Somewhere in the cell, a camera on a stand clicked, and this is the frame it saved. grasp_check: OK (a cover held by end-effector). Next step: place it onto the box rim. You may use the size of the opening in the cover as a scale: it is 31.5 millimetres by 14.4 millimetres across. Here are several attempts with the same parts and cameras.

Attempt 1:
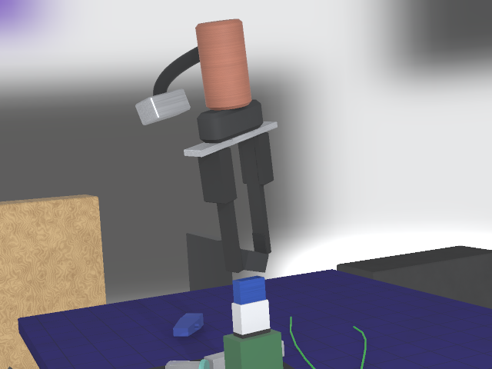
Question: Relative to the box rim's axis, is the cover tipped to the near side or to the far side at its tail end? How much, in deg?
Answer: 7 degrees to the far side
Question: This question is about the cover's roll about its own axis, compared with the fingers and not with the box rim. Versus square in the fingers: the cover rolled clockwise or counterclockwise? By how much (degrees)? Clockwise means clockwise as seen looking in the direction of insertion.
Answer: 2 degrees clockwise
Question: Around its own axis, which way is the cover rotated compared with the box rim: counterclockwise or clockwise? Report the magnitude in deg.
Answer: 20 degrees counterclockwise
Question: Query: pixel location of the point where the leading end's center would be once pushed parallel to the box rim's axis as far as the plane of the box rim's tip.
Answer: [248, 278]
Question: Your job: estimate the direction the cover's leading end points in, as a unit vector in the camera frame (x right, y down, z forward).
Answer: [-0.21, 0.98, -0.06]
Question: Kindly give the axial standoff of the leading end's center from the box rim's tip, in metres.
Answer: 0.0087

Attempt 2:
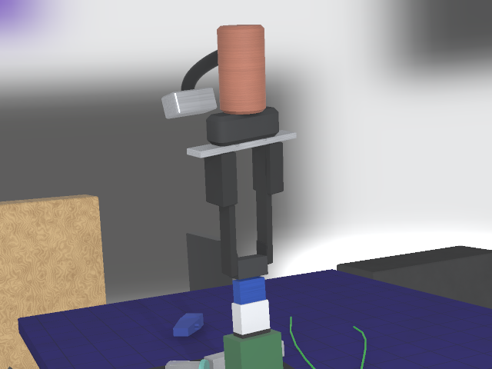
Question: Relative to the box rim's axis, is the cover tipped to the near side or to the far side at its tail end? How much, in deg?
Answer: 0 degrees
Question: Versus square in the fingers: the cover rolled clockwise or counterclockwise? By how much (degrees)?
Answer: 6 degrees clockwise
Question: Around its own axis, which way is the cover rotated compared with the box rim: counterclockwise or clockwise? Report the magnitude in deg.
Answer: 0 degrees
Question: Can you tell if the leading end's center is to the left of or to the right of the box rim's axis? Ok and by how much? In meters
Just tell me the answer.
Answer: 0.0002 m right
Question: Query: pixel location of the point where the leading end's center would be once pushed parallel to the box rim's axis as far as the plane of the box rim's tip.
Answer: [248, 278]
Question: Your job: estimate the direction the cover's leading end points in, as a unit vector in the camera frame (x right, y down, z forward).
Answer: [0.06, 1.00, 0.05]
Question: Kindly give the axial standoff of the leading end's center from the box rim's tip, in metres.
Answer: 0.0027

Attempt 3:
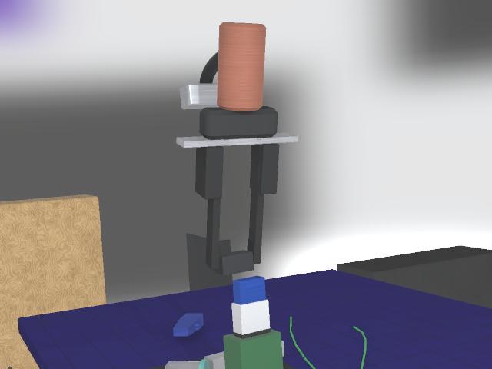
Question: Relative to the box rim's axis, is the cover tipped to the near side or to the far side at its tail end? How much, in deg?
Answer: 1 degree to the near side
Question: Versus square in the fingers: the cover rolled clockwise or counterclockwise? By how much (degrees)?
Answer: 6 degrees counterclockwise
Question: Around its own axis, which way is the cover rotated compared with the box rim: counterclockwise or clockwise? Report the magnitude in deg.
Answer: 3 degrees clockwise
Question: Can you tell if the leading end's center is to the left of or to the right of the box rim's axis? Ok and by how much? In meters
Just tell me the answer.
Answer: 0.0138 m left
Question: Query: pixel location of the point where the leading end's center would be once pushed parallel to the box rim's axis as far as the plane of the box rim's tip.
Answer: [234, 278]
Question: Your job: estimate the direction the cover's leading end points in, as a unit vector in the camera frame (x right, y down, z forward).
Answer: [0.08, 0.99, 0.07]
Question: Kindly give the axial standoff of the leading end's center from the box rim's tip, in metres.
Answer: 0.0067

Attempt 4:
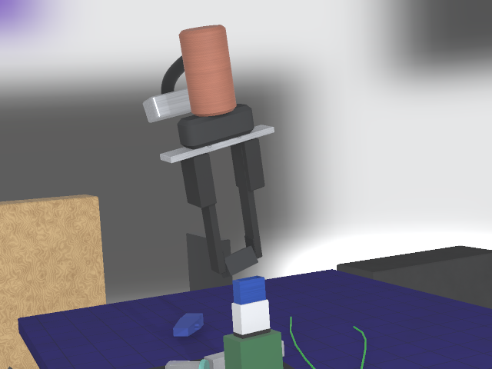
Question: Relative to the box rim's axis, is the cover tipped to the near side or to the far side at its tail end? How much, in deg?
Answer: 5 degrees to the far side
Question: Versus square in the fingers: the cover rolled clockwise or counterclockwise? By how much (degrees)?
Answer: 1 degree counterclockwise
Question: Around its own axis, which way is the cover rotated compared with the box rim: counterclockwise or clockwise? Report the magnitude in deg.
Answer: 1 degree clockwise
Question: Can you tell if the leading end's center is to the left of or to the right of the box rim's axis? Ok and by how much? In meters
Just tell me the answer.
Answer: 0.0072 m left
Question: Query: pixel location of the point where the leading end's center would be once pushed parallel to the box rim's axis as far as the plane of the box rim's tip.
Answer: [241, 276]
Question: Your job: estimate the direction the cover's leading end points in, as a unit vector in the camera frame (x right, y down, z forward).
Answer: [0.40, 0.91, -0.03]
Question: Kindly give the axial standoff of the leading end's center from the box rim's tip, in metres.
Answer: 0.0067

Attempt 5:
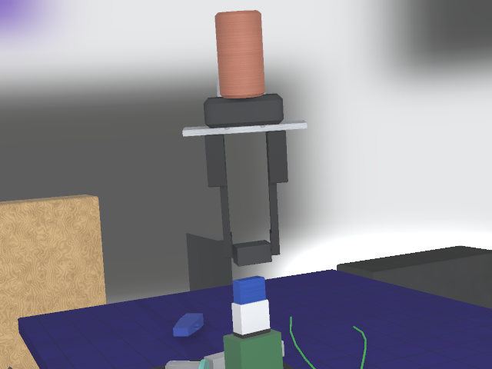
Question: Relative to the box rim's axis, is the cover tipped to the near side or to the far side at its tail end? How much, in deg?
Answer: 6 degrees to the near side
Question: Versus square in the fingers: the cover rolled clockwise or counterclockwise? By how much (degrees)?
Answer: 16 degrees counterclockwise
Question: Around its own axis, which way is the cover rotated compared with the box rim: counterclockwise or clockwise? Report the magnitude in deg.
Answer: 17 degrees clockwise
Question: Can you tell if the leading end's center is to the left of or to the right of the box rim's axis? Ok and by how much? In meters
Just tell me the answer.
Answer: 0.0051 m right
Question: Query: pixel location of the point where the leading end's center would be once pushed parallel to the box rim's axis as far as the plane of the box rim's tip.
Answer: [253, 277]
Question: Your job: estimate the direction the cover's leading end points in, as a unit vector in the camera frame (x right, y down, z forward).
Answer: [0.06, 0.98, 0.16]
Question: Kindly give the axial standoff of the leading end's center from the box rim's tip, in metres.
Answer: 0.0159

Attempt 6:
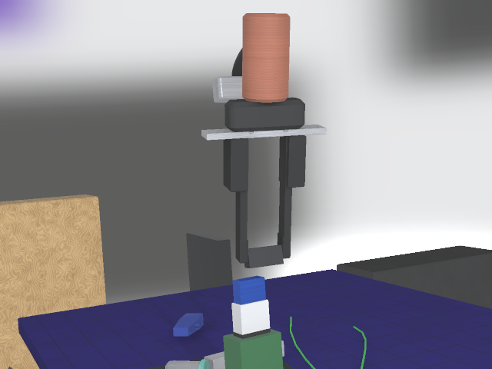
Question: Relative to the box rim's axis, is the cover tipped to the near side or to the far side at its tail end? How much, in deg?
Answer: 7 degrees to the far side
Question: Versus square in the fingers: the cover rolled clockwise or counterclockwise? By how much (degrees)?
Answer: 0 degrees
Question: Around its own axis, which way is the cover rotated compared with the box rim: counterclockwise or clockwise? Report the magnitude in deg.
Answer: 16 degrees clockwise
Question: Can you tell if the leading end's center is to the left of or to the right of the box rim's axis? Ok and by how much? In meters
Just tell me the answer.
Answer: 0.0164 m right
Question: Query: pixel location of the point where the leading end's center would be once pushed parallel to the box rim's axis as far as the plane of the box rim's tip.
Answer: [264, 278]
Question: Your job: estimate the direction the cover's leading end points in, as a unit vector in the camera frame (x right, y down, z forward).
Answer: [0.12, 0.99, -0.06]
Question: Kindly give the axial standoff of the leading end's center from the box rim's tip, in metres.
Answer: 0.0123

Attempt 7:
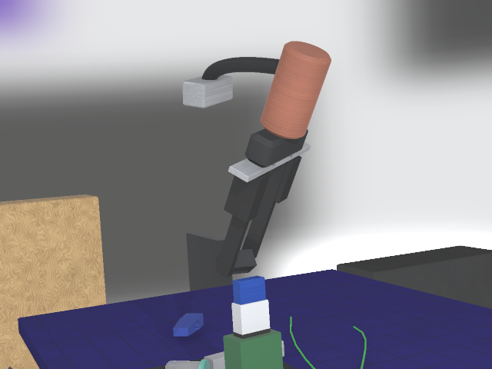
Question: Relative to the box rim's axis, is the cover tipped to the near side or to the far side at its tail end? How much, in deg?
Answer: 29 degrees to the far side
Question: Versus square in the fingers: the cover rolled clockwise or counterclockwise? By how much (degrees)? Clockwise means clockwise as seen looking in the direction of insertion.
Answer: 14 degrees clockwise
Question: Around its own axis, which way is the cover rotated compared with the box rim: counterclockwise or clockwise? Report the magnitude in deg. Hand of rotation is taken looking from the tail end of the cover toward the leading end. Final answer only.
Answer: 0 degrees
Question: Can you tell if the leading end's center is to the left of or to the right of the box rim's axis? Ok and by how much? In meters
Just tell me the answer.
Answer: 0.0096 m left
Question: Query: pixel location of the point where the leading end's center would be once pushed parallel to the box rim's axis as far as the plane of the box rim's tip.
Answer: [238, 276]
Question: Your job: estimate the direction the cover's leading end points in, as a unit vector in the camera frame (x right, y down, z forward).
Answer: [0.28, 0.86, -0.42]
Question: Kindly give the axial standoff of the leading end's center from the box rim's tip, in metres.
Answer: 0.0058
